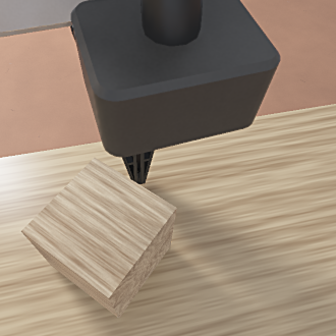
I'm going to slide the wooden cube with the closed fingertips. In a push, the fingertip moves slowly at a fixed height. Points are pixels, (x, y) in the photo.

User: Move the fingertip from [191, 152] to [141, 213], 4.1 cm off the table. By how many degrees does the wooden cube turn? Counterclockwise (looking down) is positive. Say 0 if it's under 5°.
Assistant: -14
